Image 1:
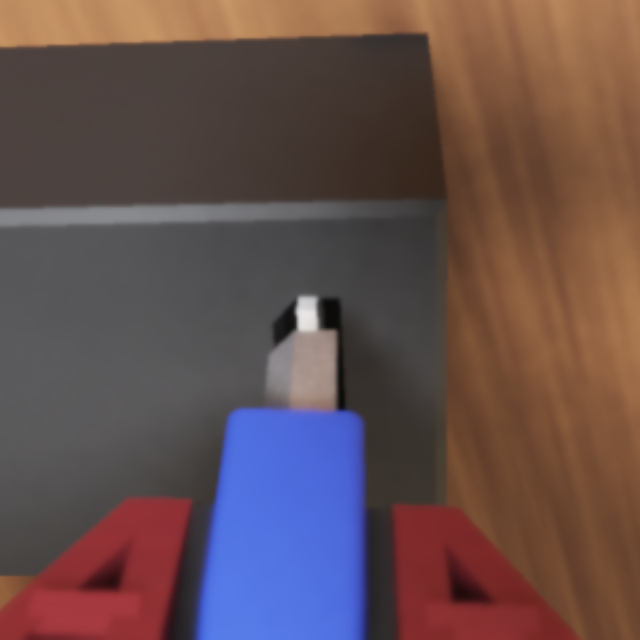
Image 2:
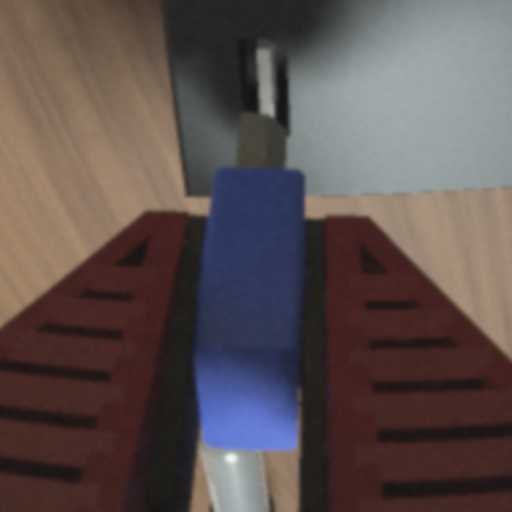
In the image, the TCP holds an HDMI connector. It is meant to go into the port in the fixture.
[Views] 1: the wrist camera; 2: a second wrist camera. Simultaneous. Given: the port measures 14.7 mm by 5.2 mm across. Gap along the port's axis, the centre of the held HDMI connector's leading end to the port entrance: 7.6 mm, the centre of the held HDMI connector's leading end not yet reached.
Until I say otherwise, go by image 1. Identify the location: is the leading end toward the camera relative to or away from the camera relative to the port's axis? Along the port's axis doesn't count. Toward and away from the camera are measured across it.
toward
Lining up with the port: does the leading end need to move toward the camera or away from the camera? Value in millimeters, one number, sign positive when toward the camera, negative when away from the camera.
-3.4
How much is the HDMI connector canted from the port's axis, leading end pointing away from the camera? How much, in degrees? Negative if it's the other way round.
+2
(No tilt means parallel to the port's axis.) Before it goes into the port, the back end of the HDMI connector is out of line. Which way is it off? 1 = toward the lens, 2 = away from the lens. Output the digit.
1
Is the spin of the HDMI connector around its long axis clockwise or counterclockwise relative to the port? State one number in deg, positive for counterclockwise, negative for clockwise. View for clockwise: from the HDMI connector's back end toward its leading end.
-3
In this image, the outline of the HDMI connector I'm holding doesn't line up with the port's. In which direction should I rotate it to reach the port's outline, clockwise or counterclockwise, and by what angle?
Counterclockwise, 3°.
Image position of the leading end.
(303, 410)
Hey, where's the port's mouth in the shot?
(310, 375)
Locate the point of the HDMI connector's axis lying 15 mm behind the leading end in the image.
(292, 580)
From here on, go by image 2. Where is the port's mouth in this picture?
(265, 97)
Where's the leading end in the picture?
(264, 165)
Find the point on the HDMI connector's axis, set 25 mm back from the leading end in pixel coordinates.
(251, 363)
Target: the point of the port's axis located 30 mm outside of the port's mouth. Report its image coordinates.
(249, 304)
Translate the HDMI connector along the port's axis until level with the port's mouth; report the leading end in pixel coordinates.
(267, 122)
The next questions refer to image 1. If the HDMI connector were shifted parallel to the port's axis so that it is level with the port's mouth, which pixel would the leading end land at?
(307, 339)
